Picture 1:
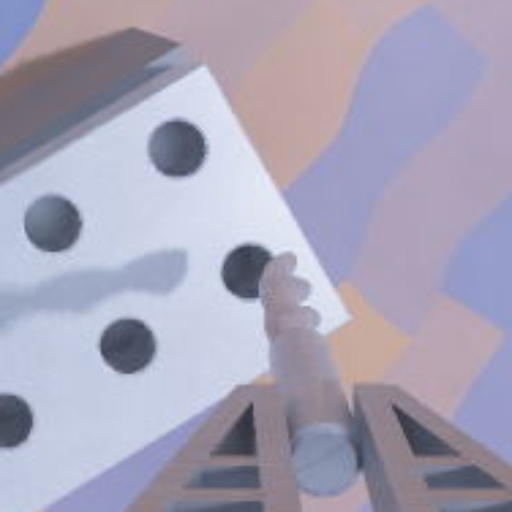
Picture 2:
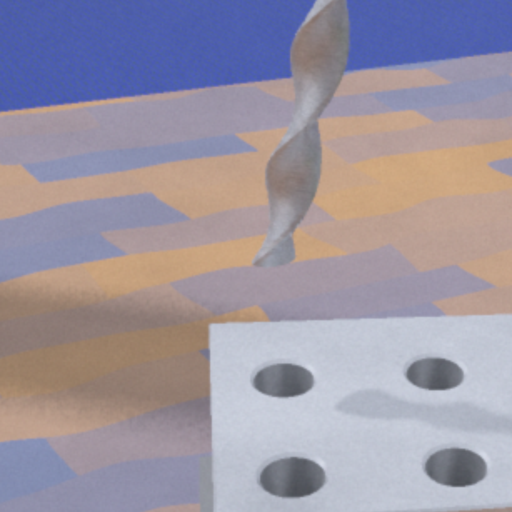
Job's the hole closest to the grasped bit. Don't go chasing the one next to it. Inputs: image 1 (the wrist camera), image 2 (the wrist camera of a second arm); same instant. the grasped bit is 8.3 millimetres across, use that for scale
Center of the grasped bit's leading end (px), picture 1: (281, 274)
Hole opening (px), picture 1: (250, 272)
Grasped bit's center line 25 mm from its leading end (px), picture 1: (289, 307)
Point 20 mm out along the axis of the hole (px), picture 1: (273, 285)
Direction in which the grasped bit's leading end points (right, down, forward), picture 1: [0.00, -0.26, 0.97]
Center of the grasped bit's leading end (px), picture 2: (273, 259)
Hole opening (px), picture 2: (284, 377)
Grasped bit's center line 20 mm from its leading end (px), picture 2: (297, 151)
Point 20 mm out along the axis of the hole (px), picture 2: (283, 279)
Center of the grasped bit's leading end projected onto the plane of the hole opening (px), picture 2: (275, 384)
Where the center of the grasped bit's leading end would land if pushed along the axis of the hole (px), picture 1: (251, 258)

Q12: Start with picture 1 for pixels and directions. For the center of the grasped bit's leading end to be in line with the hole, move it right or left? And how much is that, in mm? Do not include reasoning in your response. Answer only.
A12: 0.3 mm left

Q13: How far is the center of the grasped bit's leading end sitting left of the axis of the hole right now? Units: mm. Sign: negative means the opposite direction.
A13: -0.3

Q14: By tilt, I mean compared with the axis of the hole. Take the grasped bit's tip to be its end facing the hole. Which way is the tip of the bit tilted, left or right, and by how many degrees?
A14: Right, 9.7 degrees

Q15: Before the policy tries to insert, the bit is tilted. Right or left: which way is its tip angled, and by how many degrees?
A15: Right, 9.7 degrees

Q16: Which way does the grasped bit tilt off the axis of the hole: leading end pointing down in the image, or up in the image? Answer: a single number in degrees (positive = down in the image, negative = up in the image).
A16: -4.7

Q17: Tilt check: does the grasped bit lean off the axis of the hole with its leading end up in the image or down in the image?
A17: Up

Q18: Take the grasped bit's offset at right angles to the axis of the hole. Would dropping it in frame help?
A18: Yes

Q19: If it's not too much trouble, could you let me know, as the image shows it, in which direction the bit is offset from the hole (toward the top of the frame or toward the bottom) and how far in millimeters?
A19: Toward the top of the frame, 2.5 mm
